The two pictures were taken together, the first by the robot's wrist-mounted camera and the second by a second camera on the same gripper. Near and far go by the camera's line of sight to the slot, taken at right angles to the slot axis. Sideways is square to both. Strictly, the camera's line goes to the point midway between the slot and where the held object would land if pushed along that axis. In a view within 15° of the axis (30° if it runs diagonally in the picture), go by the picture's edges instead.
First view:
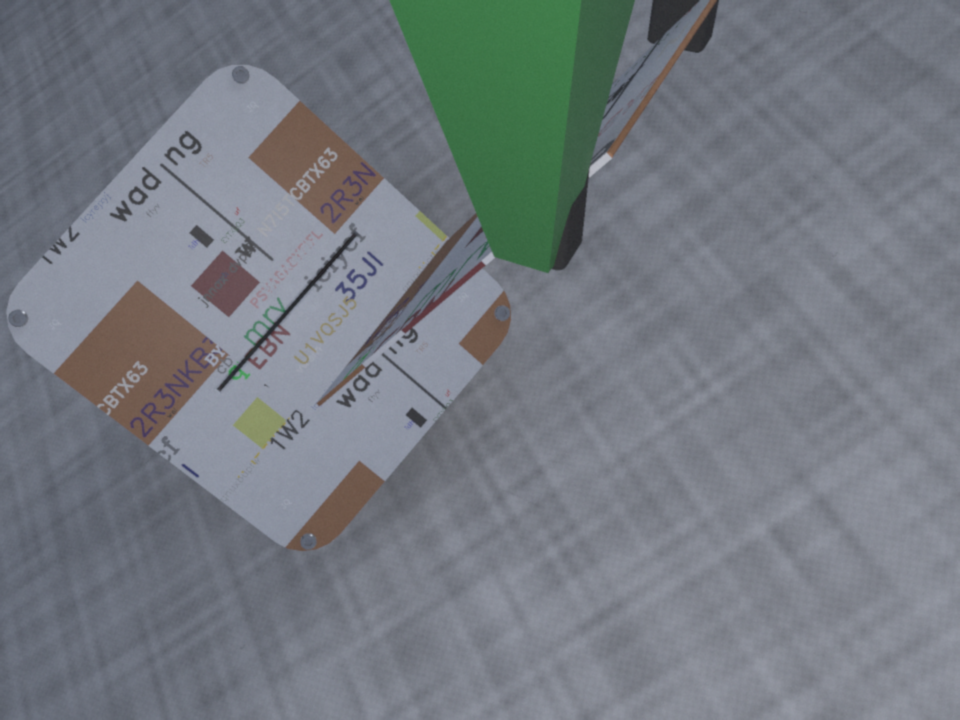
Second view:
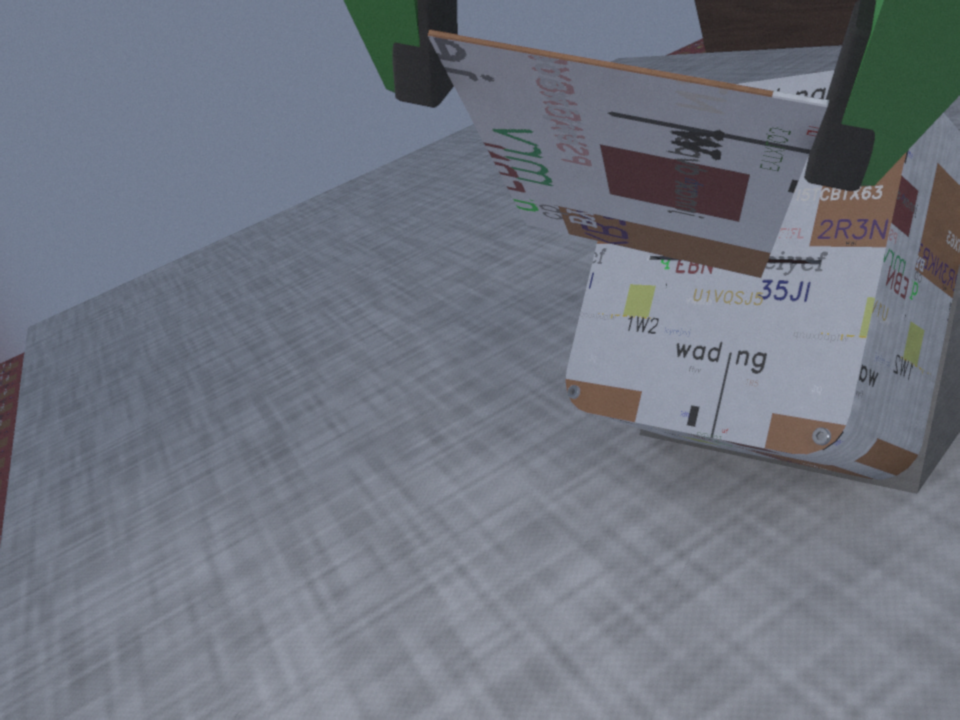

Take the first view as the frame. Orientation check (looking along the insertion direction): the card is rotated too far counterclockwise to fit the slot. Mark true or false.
False

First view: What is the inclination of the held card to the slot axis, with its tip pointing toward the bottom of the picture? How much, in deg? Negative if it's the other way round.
26.1

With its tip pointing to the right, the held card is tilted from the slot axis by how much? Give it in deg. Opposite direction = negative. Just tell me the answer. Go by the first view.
-20.2

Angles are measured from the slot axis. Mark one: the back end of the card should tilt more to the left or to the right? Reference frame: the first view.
left
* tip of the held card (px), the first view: (388, 316)
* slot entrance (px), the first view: (287, 311)
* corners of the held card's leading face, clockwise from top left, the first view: (442, 245), (445, 247), (323, 401), (319, 398)
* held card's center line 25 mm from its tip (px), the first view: (448, 261)
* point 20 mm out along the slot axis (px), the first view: (290, 313)
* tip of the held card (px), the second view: (640, 248)
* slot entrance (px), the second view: (727, 259)
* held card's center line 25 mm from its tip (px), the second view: (635, 213)
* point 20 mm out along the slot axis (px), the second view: (687, 236)
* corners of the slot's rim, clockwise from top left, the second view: (652, 255), (816, 259), (815, 263), (651, 259)
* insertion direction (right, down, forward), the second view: [0.71, 0.22, 0.67]
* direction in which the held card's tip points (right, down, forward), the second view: [0.21, 0.16, 0.97]
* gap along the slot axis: 52.9 mm
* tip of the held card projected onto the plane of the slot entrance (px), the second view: (757, 310)
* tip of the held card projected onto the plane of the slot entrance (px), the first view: (360, 309)

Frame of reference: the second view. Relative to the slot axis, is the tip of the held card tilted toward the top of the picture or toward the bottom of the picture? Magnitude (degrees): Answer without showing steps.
14.0° down
